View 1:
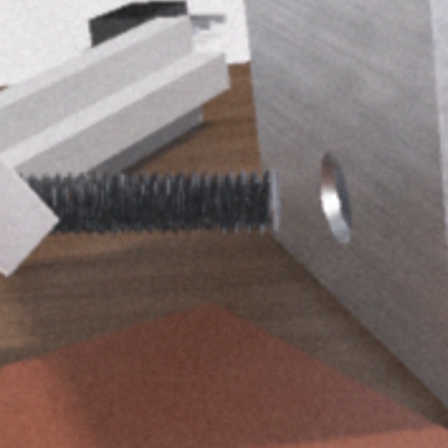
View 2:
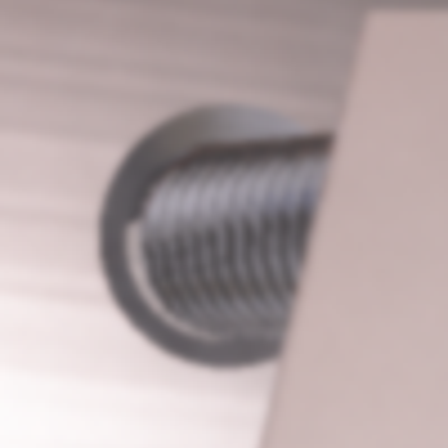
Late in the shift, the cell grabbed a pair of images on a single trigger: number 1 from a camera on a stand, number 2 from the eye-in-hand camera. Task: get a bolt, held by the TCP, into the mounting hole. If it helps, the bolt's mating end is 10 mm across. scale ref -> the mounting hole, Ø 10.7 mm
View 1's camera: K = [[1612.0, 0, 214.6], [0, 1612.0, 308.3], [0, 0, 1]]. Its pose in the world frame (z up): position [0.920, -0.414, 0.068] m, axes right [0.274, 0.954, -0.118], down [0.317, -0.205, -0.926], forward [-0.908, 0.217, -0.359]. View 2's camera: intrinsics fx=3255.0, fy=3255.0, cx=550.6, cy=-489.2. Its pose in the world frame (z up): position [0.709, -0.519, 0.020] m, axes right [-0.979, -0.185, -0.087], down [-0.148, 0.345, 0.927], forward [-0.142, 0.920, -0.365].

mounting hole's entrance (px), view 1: [335, 198]
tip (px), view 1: [277, 201]
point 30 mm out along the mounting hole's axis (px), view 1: [145, 235]
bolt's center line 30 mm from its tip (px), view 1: [81, 203]
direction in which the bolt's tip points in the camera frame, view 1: [1.00, -0.01, -0.10]
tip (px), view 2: [222, 239]
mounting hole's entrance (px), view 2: [229, 234]
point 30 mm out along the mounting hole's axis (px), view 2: [306, 144]
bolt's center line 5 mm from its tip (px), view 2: [265, 238]
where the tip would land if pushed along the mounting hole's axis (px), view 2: [201, 263]
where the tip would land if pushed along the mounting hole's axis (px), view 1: [337, 189]
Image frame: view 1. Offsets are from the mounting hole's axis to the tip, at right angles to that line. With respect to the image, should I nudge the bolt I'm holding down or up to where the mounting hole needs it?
down
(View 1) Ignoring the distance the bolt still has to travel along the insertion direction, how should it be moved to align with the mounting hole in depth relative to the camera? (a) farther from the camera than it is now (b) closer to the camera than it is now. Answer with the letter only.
a
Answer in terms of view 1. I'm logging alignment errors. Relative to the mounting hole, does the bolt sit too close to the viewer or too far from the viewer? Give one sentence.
It sits too close to the viewer.
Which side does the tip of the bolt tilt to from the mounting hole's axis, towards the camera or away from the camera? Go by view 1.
towards
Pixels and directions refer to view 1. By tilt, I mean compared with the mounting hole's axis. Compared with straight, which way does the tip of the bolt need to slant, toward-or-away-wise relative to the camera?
Away from the camera
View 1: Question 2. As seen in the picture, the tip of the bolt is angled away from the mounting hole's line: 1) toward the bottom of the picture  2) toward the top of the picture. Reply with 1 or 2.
1
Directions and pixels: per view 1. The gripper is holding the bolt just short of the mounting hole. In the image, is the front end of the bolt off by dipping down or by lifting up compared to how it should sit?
down
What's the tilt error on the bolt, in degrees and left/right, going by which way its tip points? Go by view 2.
19° left
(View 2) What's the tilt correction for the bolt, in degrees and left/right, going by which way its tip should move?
19° right
